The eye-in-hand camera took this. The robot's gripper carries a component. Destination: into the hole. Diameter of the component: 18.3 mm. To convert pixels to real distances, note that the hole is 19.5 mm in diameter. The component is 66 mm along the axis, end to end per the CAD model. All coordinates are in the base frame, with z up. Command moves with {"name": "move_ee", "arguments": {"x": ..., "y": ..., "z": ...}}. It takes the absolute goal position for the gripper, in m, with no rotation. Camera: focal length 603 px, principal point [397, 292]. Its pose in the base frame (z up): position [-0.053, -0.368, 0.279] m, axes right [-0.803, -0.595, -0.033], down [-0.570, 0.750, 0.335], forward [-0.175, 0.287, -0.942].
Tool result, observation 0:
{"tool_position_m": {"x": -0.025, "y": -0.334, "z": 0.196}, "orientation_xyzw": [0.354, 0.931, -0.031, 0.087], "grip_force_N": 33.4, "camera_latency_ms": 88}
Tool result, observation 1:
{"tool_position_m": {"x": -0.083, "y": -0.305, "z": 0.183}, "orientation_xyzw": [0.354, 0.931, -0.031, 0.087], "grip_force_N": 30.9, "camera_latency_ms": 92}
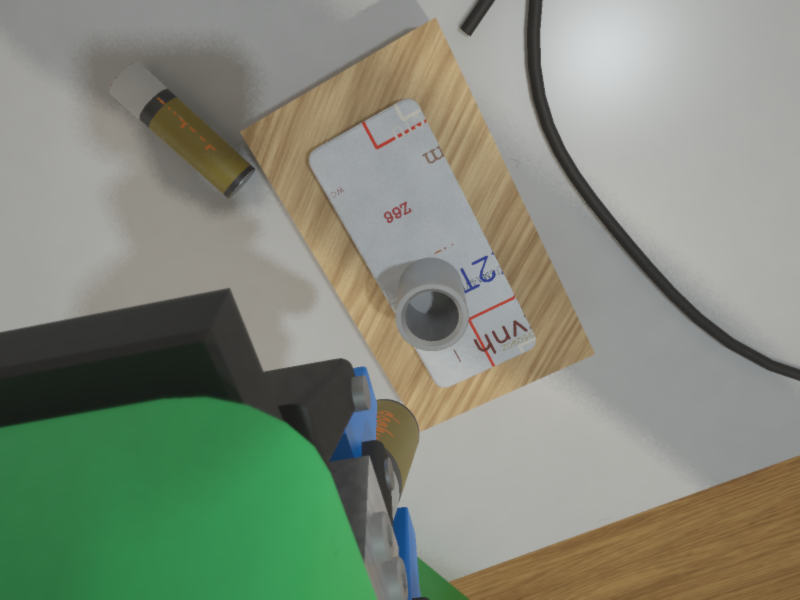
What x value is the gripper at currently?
-0.083
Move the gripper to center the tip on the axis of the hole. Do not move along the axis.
{"name": "move_ee", "arguments": {"x": -0.090, "y": -0.319, "z": 0.183}}
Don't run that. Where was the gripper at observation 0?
{"x": -0.025, "y": -0.334, "z": 0.196}
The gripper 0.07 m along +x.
{"name": "move_ee", "arguments": {"x": -0.013, "y": -0.305, "z": 0.183}}
